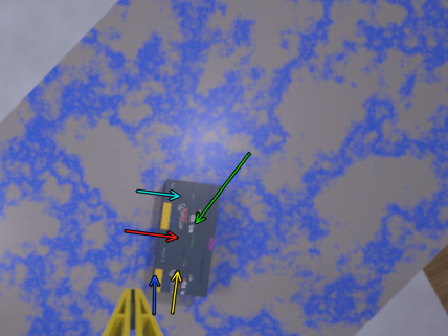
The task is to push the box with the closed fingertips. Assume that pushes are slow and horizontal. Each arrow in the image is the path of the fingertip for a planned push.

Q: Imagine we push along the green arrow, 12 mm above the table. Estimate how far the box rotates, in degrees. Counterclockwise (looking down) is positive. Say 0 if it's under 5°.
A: 15
